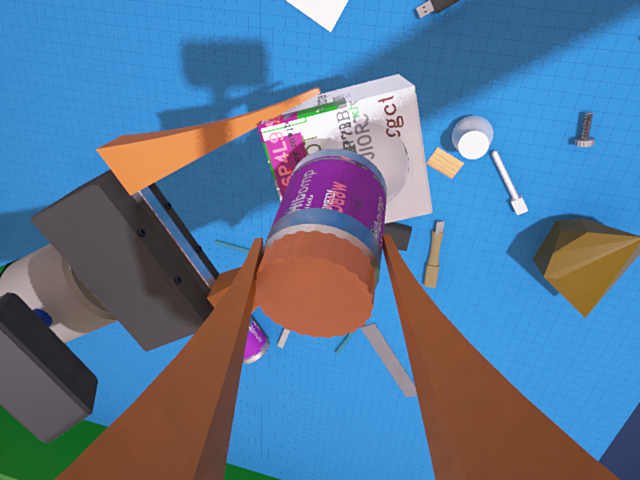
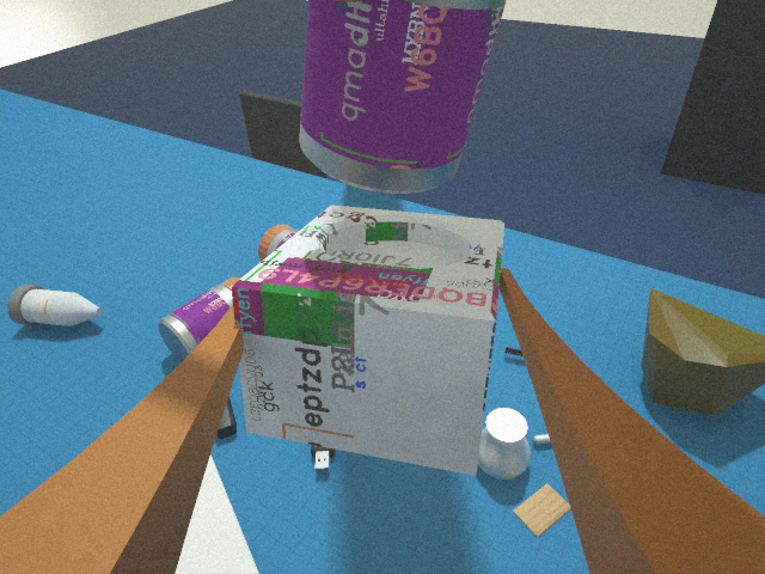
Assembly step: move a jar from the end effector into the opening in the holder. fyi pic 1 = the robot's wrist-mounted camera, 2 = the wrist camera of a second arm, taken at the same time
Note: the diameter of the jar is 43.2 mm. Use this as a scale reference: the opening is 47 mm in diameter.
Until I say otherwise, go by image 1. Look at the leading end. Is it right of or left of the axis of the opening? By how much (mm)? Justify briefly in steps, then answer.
Leading end at (338, 189), opening at (363, 170)
Gap along the axis ≈ 27.7 mm
Pushed straight in, it lands at (335, 169)
Its miss has a component of 26.5 px left
Scale that way ≈ 2.01 px/mm
Offset = 26.5 / 2.01 = 13.2 mm
Final answer: Left, 13.2 mm
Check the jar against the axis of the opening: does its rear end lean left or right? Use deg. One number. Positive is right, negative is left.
-13
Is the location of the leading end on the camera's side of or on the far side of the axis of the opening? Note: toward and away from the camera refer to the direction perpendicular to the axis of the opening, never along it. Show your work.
Image 1: leading end at (338, 189), opening at (363, 170)
Image 2: leading end at (379, 155), opening at (397, 238)
Let g be the gap along the axis, d the offset away from image 1's camera, and s the offset to the right in image 1
s ≈ -13.2 mm
In image 1 it looks 4.8 mm out along the axis: 0.33 g + 0.94 d + 0.09 s = 4.8
In image 2 it looks 22.1 mm out along the axis: 0.94 g - 0.07 d + 0.32 s = 22.1
Solving: g = 27.8 mm, d = -3.4 mm
Final answer: Camera's side
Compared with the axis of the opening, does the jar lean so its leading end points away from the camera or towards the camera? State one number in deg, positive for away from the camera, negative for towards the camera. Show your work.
Leading end at (338, 189)
50 mm back along its center line: (319, 268)
If it were straight, that would be at (344, 241)
The difference has a component of 25.2 px away from the camera
At about 2.5 px/mm, that's 25.2 / 2.5 = 10.1 mm
Its rear end leans asin(10.1 / 50) = 12° that way, so its leading end points towards the camera
Final answer: -12
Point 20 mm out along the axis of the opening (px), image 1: (367, 183)
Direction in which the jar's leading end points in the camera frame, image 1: [0.17, -0.66, 0.74]
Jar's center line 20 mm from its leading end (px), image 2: (391, 81)
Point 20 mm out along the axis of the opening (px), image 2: (400, 174)
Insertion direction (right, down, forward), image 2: [-0.02, 0.91, 0.42]
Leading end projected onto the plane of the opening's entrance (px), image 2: (376, 251)
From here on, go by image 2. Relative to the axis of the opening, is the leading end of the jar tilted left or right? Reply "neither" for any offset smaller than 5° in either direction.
Left
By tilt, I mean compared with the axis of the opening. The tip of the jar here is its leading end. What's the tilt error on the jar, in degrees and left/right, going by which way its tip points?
8° left
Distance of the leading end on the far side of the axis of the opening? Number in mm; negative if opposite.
-12.1
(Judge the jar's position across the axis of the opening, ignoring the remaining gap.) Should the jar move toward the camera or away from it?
away
